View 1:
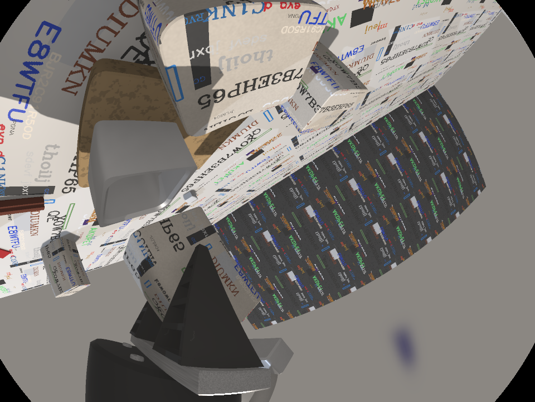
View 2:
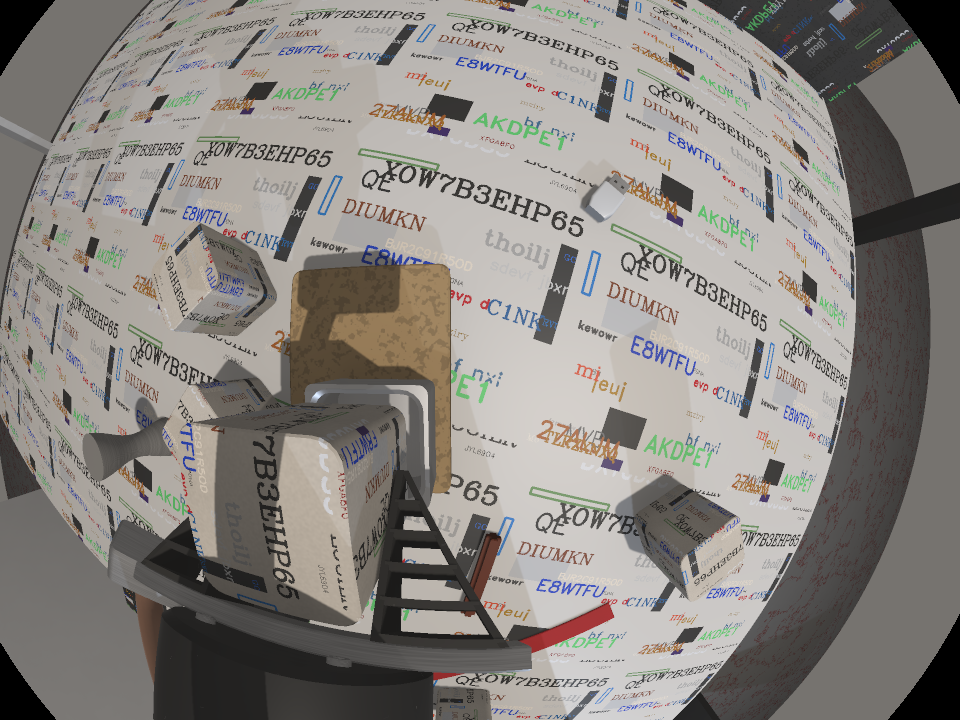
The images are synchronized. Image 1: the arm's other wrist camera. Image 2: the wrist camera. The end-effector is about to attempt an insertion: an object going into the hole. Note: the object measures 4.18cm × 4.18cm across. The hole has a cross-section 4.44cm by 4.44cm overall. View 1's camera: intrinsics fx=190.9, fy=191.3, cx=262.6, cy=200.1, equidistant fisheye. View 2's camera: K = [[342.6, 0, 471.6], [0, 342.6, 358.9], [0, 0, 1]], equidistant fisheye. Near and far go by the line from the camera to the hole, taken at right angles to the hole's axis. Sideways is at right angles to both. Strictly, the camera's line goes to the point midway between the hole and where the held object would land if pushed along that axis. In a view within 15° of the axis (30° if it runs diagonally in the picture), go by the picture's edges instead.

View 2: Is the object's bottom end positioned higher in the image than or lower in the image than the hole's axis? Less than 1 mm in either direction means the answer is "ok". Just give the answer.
ok

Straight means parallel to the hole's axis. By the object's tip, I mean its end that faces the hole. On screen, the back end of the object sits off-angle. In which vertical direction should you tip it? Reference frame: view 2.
Down

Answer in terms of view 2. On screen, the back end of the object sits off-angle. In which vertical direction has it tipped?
Up

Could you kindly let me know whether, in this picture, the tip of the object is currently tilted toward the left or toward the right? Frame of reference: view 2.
The tip is tilted toward the right.

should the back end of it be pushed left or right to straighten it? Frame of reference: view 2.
right
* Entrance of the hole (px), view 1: (143, 198)
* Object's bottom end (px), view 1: (159, 233)
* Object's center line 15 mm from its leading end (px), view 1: (173, 258)
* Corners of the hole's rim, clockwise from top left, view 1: (111, 182), (191, 170), (163, 207), (104, 224)
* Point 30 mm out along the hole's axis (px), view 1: (165, 248)
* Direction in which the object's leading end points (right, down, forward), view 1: [-0.55, -0.83, 0.08]
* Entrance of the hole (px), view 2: (365, 448)
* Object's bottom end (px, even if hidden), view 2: (348, 463)
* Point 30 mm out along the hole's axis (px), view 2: (340, 472)
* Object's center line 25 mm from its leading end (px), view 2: (318, 486)
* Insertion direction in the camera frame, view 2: [-0.03, -0.01, 1.00]
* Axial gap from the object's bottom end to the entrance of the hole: 22 mm
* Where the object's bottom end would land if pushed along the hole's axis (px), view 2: (365, 447)
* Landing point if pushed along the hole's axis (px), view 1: (144, 198)
